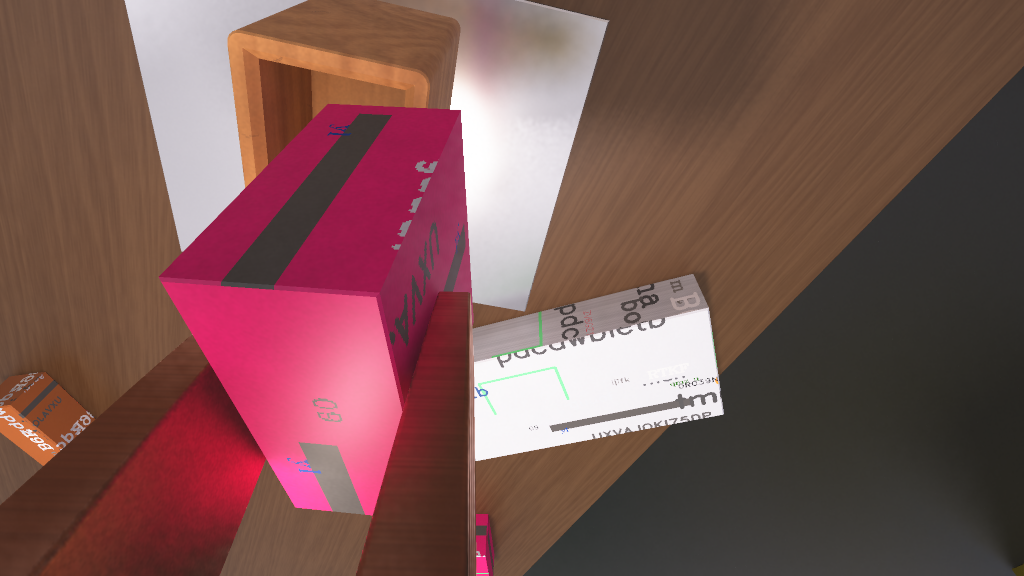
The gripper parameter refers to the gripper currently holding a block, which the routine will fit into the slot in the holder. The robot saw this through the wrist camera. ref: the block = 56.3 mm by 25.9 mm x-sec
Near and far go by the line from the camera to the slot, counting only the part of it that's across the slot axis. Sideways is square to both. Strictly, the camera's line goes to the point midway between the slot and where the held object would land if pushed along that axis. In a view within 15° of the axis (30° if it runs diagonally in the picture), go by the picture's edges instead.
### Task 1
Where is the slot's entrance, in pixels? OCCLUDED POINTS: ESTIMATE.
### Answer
(331, 209)

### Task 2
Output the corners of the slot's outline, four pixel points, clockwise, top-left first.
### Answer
(254, 60), (403, 93), (387, 315), (276, 297)

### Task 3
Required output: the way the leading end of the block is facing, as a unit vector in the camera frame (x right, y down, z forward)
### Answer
[0.10, -0.65, 0.75]

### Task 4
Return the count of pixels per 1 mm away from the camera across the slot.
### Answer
3.6

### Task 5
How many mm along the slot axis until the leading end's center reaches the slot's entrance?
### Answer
3 mm

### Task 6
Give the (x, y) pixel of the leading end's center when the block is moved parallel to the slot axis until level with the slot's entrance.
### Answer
(414, 221)

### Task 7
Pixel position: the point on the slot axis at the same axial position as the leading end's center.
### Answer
(327, 215)

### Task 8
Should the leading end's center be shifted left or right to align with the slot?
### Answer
Left

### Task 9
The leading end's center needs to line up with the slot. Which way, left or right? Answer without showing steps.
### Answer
Left

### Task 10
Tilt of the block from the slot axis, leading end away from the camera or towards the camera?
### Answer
Towards

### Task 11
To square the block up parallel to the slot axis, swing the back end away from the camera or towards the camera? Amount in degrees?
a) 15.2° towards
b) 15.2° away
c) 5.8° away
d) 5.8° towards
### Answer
d

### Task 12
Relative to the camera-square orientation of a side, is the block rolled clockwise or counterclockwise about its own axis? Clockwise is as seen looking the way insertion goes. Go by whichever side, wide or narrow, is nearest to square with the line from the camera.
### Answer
Counterclockwise

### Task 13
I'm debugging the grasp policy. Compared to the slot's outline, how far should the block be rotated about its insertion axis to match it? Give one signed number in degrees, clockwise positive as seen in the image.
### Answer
11.1°

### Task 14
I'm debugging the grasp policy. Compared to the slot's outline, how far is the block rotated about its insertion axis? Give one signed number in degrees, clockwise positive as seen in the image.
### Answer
-11.1°

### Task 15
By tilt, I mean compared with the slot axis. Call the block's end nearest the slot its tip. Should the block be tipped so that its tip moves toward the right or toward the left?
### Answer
Its tip should move toward the left.

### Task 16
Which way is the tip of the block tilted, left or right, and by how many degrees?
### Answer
Right, 1.5 degrees
